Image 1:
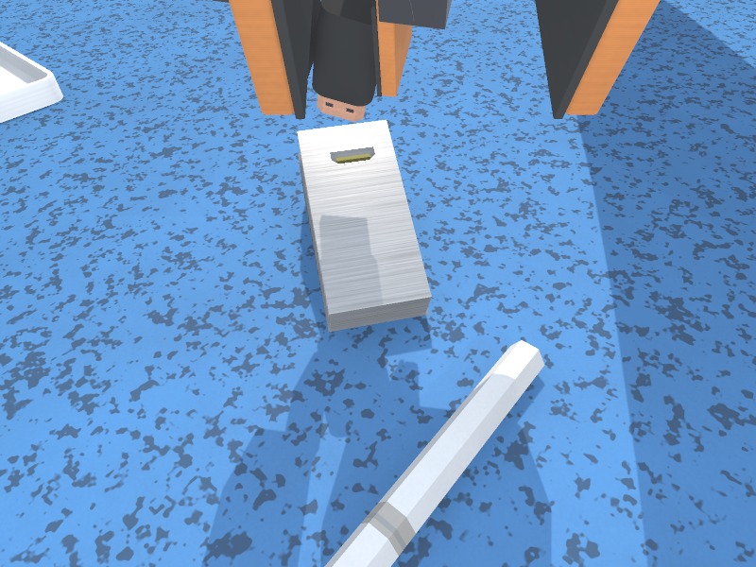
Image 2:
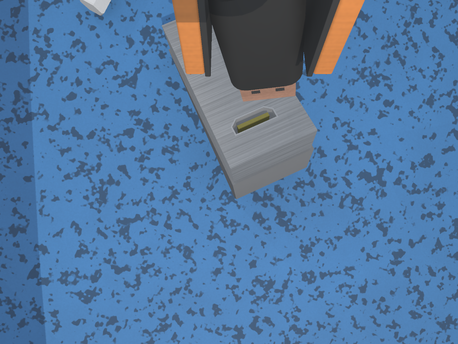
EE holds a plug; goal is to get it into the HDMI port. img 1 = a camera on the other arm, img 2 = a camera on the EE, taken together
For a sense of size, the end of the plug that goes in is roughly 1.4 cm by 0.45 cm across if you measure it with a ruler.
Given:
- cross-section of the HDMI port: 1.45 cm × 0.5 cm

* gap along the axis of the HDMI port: 17.4 mm
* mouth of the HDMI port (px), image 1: (353, 155)

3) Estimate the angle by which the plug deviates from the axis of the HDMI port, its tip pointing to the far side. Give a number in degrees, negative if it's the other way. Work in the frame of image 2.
3

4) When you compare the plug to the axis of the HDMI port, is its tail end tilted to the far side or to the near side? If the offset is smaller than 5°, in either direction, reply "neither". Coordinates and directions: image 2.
neither
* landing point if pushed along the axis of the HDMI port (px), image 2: (267, 123)
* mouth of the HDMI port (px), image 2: (253, 119)

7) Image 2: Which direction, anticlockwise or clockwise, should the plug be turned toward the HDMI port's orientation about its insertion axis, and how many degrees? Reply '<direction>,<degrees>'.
anticlockwise,24
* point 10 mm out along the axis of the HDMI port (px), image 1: (353, 135)
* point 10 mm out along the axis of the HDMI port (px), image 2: (252, 102)
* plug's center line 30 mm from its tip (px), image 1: (351, 27)

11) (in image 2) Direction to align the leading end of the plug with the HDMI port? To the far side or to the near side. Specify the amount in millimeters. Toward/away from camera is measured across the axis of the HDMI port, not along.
far side, 1.5 mm

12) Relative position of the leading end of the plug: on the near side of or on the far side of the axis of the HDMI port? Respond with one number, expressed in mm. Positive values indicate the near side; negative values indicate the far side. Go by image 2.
1.5

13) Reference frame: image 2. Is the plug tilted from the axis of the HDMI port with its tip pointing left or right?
right

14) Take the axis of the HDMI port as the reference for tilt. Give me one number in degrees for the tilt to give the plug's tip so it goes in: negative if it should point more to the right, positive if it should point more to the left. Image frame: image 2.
+6°
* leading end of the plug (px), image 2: (268, 91)
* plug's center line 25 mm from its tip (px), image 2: (259, 23)

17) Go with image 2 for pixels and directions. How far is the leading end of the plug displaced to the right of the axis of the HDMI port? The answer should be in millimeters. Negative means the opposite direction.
4.5
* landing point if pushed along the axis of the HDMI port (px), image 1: (341, 148)
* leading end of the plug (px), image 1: (340, 112)

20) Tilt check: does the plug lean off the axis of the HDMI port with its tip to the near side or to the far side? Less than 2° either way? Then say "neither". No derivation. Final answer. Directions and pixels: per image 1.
neither
